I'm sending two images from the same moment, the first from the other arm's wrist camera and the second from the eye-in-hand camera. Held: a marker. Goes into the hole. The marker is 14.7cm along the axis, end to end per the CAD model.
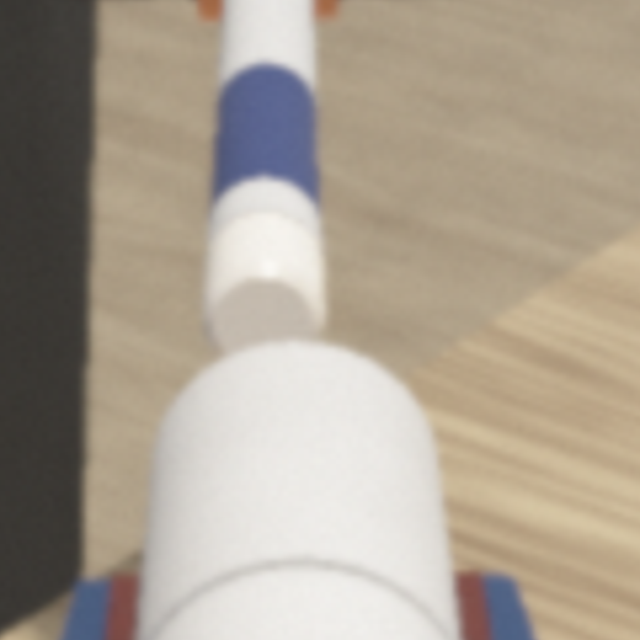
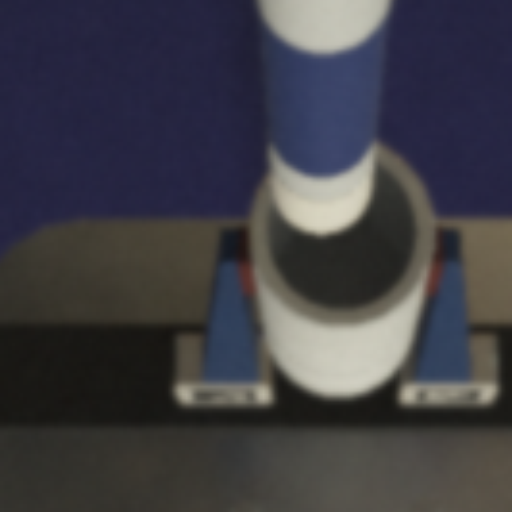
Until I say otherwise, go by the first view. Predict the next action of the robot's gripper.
It's lined up and straight, so guide it straight in.
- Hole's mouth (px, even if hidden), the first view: [294, 472]
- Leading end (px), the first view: [263, 323]
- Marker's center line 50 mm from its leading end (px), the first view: [265, 146]
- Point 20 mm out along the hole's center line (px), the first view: [292, 372]
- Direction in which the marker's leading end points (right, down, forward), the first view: [0.00, 0.50, -0.87]
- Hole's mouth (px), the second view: [341, 230]
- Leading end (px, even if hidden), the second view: [321, 183]
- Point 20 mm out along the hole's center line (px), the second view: [343, 191]
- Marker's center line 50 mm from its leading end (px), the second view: [323, 35]
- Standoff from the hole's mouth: 28 mm
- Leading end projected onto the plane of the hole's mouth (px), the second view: [321, 238]
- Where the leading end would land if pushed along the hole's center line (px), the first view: [263, 461]
